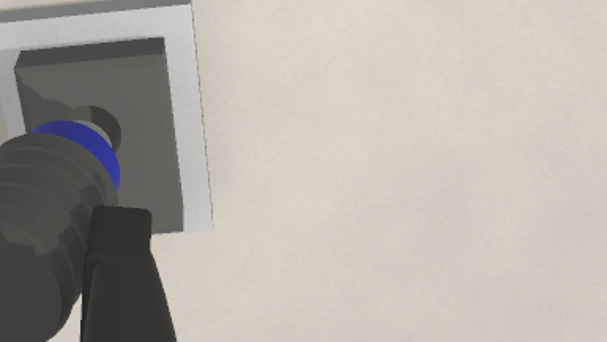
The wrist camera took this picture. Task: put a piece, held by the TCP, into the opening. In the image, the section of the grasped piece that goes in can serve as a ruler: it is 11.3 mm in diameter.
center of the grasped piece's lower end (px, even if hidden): (83, 147)
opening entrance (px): (89, 135)
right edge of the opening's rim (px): (121, 142)
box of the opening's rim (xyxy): [58, 105, 121, 164]
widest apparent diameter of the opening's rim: 64 px
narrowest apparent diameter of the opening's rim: 58 px
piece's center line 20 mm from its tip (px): (53, 192)
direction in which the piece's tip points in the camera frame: [0.18, -0.50, 0.85]
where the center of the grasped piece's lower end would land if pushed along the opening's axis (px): (88, 126)
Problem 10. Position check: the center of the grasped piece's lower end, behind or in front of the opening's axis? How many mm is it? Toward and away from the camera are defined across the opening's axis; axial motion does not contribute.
in front, 1.7 mm
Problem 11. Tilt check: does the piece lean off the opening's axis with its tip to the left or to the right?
right
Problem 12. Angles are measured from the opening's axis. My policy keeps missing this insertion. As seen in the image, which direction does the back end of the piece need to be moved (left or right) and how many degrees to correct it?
Right, 10 degrees
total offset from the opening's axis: 1.9 mm
